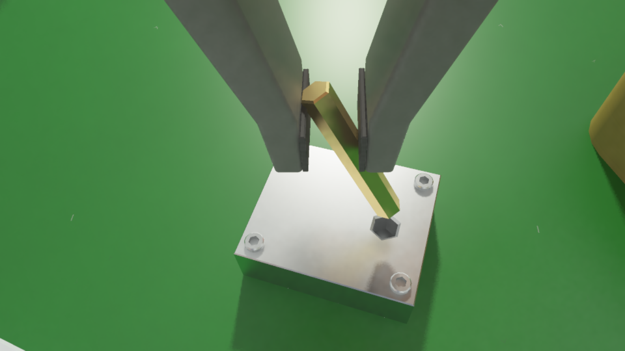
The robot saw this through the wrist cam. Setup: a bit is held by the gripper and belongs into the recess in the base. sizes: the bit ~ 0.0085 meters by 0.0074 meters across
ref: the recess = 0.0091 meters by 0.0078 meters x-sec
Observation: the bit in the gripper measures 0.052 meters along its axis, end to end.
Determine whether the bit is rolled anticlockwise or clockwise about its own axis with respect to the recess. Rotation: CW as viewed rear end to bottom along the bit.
anticlockwise
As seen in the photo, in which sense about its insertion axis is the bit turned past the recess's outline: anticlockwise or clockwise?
anticlockwise
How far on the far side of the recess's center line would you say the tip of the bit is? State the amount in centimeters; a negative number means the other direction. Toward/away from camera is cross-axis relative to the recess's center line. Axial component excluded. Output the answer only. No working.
0.0
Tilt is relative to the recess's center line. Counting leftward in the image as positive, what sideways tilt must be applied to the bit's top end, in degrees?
-25.6°
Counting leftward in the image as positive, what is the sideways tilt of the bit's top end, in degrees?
25.6°
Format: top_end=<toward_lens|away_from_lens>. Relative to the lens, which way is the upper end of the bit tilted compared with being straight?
top_end=away_from_lens
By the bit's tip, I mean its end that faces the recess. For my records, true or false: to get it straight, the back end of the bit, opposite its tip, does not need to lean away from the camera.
True
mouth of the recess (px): (385, 226)
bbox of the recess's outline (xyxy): [372, 215, 397, 237]
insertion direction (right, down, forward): [0.05, 0.55, 0.83]
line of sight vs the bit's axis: 39.9°
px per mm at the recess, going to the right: 3.0
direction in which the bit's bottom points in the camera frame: [0.46, 0.59, 0.66]
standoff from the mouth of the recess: 1.2 cm
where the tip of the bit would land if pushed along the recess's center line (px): (385, 226)
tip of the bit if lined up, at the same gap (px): (388, 208)
